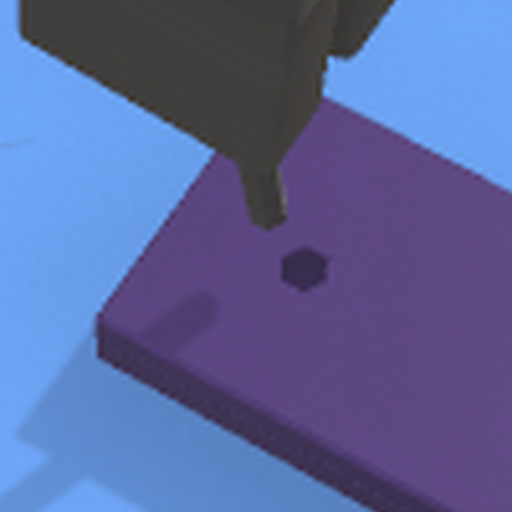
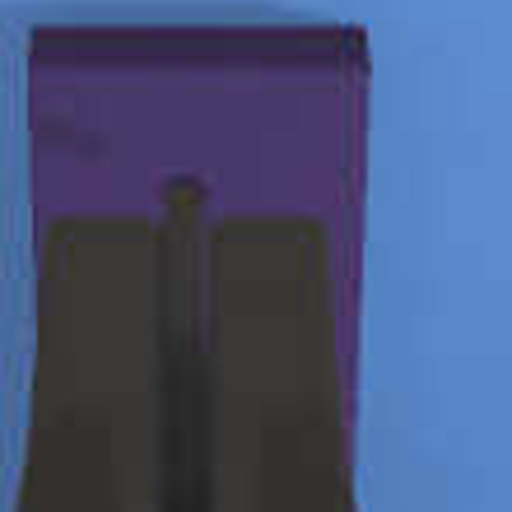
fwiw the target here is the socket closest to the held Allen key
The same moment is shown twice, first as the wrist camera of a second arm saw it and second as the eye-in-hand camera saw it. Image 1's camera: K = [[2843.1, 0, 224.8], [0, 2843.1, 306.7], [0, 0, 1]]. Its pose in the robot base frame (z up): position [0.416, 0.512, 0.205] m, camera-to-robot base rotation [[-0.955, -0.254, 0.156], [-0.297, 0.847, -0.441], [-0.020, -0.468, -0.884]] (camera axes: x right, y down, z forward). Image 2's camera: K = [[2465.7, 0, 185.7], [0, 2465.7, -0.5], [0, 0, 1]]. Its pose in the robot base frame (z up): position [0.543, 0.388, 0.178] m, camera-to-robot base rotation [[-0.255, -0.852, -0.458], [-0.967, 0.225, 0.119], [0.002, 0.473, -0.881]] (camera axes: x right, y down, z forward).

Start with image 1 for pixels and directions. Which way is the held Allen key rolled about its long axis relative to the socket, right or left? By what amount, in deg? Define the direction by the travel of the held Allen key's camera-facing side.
Can't tell exactly from this view: somewhere between 18° left and 12° right. A closer look or another angle would help.

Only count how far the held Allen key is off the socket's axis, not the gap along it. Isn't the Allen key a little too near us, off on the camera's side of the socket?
No

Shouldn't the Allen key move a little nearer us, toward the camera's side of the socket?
Yes

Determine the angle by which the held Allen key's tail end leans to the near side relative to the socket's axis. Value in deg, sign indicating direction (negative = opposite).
-4
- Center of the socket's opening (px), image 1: [304, 268]
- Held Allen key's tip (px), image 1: [269, 215]
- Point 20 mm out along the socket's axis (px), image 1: [305, 128]
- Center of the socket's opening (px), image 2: [183, 196]
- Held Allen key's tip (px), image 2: [183, 200]
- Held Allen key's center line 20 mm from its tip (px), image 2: [185, 326]
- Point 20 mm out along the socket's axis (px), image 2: [183, 353]
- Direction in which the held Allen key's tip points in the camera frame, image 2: [-0.01, -0.34, 0.94]
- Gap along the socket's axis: 5.2 mm
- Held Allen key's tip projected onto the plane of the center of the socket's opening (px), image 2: [183, 163]
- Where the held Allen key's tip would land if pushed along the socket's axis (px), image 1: [269, 249]
